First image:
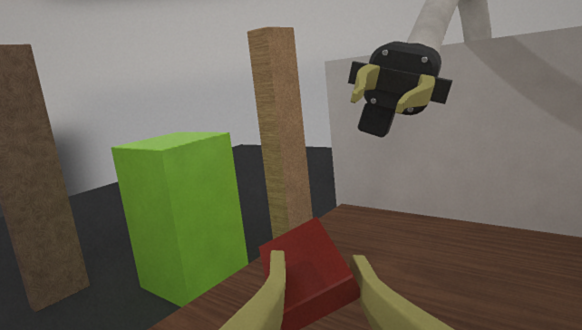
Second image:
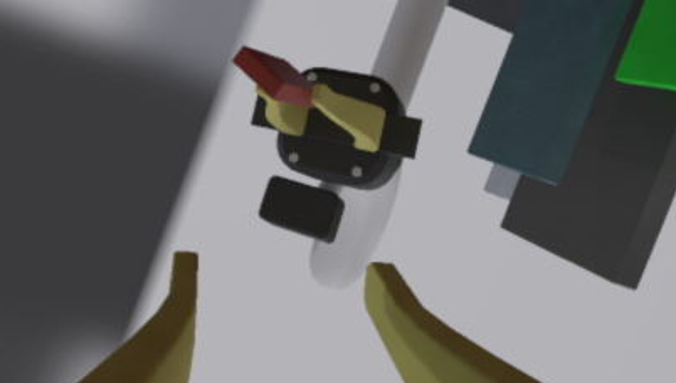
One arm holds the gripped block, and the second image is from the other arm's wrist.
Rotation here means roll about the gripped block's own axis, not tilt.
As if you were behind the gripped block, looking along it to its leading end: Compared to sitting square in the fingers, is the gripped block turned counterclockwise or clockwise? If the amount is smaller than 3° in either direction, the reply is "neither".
Counterclockwise
